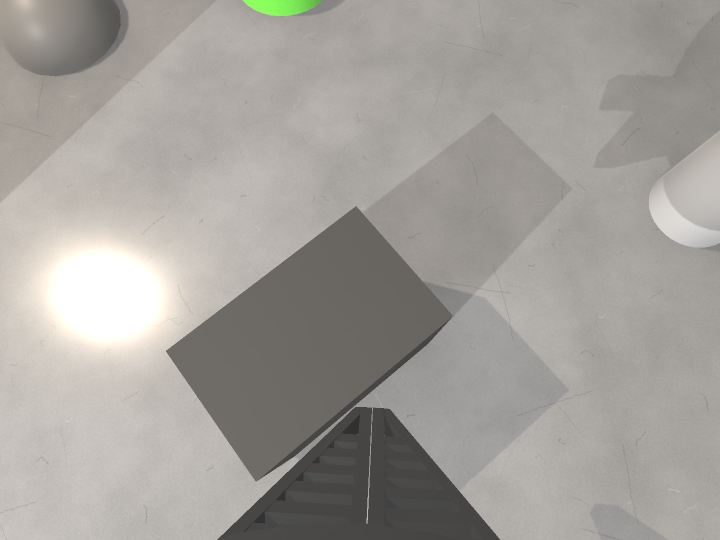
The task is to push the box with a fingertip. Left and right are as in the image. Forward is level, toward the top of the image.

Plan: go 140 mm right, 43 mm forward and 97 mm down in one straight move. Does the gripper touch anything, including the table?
No
